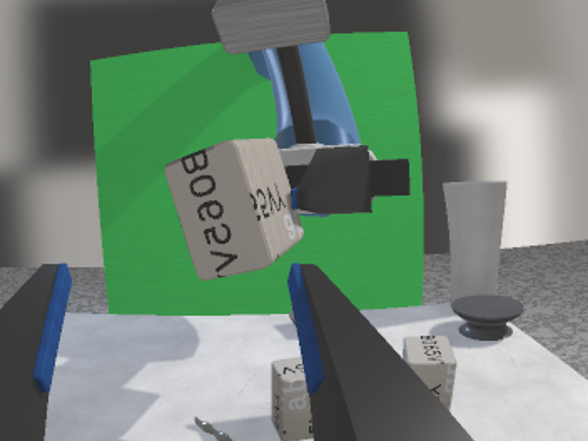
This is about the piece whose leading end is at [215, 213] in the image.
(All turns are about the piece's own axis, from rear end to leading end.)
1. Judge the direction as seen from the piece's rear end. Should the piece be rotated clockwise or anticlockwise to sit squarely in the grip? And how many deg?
14° anticlockwise
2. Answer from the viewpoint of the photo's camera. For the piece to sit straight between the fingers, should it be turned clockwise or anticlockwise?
clockwise
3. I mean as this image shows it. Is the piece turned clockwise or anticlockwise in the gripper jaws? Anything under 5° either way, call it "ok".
anticlockwise
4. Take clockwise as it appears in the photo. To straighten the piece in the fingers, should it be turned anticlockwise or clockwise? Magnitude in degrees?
14° clockwise
